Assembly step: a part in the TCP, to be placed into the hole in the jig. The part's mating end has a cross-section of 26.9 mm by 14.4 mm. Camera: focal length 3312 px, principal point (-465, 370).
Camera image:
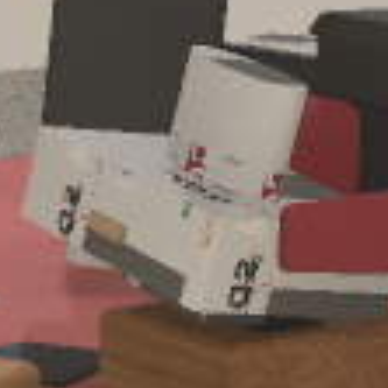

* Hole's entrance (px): (251, 315)
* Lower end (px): (190, 302)
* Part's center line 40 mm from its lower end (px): (241, 96)
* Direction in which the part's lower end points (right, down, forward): [-0.18, 0.94, 0.29]
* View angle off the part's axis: 77 deg
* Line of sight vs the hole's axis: 78 deg
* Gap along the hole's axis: 3.1 mm
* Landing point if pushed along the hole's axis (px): (190, 318)
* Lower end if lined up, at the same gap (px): (251, 300)
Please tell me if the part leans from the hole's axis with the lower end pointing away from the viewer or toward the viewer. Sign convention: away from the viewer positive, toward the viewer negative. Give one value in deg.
2
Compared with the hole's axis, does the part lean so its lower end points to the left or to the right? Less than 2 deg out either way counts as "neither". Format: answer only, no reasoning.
Left
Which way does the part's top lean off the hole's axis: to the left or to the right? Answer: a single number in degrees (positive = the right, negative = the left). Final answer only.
12
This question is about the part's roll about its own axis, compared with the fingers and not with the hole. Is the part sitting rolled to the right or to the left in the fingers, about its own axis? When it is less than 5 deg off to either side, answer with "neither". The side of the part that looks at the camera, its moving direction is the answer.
neither
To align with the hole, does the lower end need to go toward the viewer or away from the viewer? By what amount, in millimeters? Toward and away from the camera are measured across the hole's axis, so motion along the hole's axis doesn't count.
Can't tell exactly from this view: somewhere between 5.0 mm toward and 9.0 mm away. A closer look or another angle would help.
